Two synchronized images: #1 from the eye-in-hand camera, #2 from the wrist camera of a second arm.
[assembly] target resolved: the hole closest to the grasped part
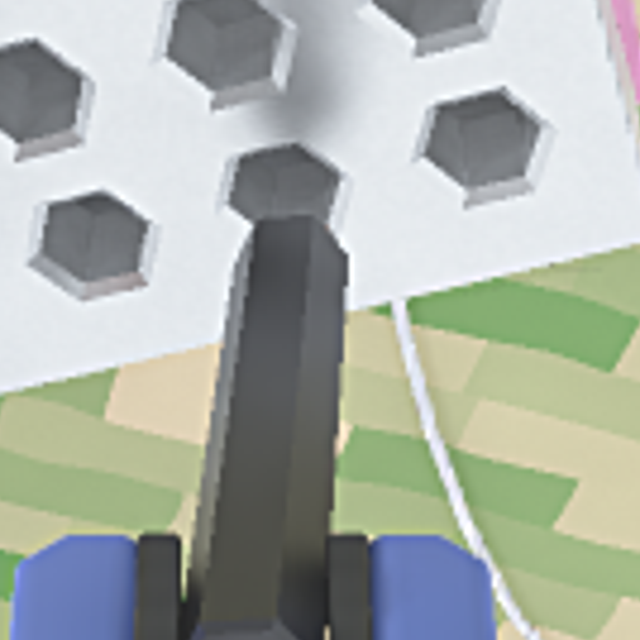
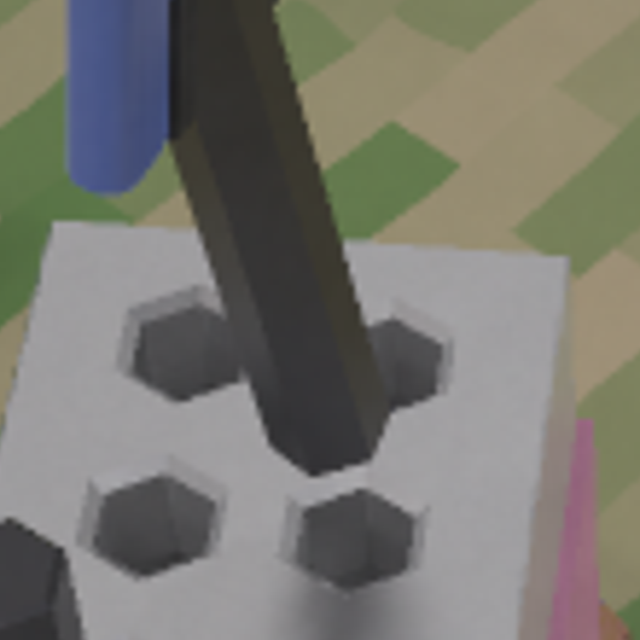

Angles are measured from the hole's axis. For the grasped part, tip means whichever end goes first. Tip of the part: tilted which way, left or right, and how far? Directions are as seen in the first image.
2.2° to the right
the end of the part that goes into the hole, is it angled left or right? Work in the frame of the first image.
right
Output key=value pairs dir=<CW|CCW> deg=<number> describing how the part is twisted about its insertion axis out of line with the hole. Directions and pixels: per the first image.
dir=CW deg=10.1
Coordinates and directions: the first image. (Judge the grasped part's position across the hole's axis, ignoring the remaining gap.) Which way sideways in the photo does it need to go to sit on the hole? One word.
left
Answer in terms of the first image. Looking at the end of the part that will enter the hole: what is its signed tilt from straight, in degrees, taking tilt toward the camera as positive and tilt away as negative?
-7.1°
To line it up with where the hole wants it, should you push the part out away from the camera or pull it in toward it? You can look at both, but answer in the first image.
Push out
